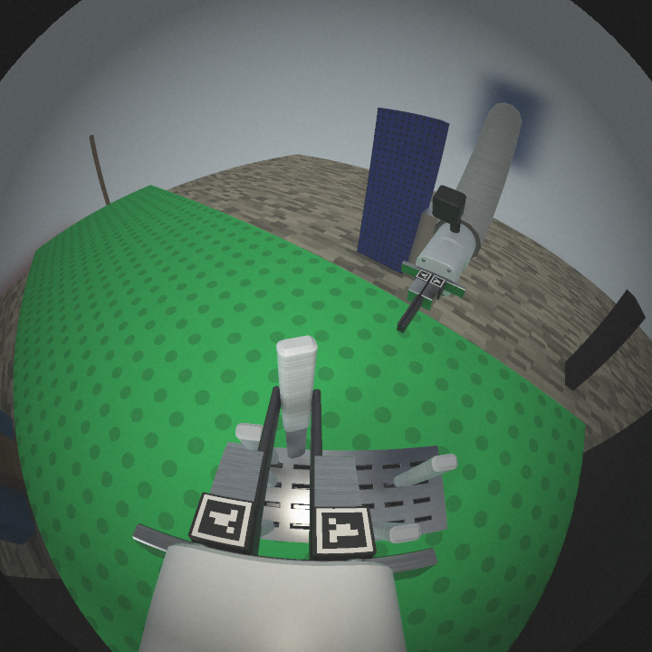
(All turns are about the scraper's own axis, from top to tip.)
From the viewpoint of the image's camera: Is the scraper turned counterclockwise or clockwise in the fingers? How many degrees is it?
Counterclockwise, 20 degrees
